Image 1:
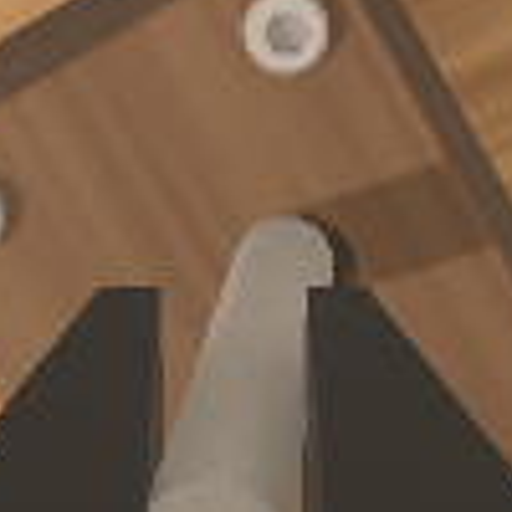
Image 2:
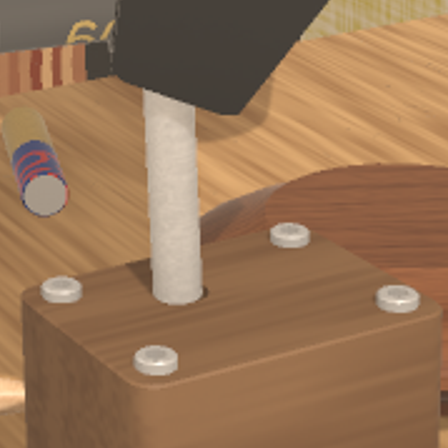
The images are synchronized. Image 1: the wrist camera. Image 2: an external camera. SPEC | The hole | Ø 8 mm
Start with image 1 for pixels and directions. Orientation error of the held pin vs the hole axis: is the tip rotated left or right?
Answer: right
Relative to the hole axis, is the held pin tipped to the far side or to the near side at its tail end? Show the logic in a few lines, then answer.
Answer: If it were straight, the held pin would be seen about 15° from end-on
It's seen about 14° from end-on
Its tail end leans 15 - 14 = 1° to the near side, so its tip points to the far side
So: near side
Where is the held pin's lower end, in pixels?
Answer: [284, 264]
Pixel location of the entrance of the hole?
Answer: [300, 270]
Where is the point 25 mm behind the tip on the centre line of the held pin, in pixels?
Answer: [259, 360]
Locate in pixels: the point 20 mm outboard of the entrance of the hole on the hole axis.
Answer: [297, 353]
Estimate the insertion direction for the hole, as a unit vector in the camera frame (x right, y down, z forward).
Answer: [0.04, -0.30, 0.95]
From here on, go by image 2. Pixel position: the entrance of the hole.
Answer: [180, 291]
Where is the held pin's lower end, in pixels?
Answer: [177, 293]
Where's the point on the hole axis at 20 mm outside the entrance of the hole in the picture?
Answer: [179, 164]
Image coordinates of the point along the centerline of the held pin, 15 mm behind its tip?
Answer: [173, 199]
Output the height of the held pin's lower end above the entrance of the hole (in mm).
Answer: 0.3 mm
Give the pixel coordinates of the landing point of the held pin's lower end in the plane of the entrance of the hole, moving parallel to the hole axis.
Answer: [177, 295]
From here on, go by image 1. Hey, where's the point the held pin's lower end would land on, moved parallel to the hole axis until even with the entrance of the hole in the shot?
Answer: [284, 263]
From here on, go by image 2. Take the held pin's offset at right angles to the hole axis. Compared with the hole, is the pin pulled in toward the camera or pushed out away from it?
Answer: Pulled in
